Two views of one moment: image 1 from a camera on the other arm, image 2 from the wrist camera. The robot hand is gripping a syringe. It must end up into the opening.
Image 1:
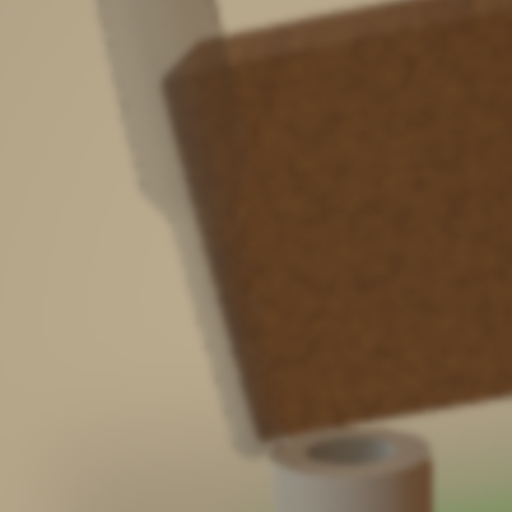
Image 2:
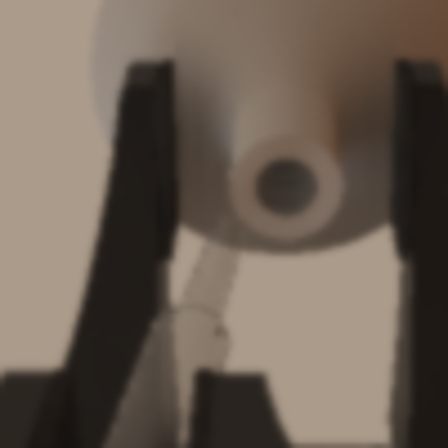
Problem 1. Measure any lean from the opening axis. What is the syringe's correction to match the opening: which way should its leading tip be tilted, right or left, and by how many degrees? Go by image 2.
Left, 9 degrees

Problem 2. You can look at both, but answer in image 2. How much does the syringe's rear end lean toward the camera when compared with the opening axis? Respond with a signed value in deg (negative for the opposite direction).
-9

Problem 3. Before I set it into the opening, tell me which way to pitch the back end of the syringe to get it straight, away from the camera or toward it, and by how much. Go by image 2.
Toward the camera by 9°

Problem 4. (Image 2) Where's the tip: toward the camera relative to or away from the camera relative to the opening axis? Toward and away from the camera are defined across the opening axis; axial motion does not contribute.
away
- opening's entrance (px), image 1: (351, 450)
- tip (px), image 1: (260, 446)
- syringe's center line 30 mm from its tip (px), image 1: (178, 104)
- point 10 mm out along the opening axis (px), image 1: (347, 340)
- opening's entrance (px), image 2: (286, 187)
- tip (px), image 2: (229, 230)
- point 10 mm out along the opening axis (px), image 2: (286, 217)
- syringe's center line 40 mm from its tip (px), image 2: (159, 428)
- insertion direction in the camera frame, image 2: [0.00, -0.29, 0.96]
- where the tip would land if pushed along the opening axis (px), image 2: (229, 224)
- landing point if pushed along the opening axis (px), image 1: (261, 468)

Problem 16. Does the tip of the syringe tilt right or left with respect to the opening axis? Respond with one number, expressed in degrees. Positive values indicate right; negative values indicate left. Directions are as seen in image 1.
10

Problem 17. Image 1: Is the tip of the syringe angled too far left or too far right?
Too far right

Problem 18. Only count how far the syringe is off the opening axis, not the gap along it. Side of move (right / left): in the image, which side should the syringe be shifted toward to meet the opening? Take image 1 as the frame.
Right

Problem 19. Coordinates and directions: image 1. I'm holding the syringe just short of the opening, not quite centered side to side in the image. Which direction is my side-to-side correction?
Rightward.
